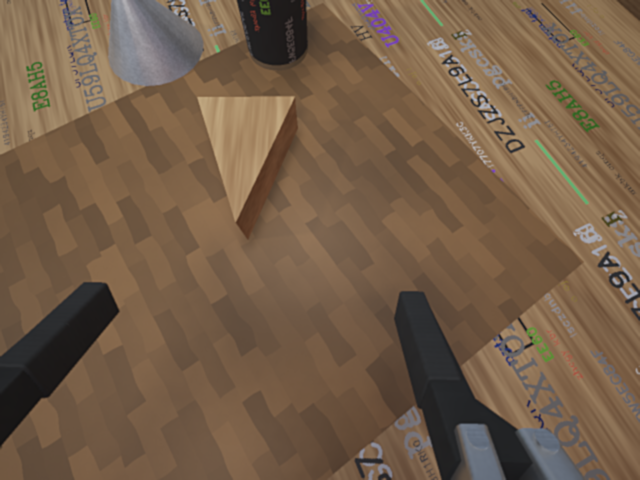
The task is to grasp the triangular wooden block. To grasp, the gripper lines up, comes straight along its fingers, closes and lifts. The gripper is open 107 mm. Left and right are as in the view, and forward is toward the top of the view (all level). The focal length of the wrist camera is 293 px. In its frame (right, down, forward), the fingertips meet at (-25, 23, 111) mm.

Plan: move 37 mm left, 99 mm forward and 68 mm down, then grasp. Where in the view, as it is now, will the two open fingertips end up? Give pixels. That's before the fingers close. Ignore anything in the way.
(156, 169) and (307, 173)

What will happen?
It's held firmly, and lifts cleanly.
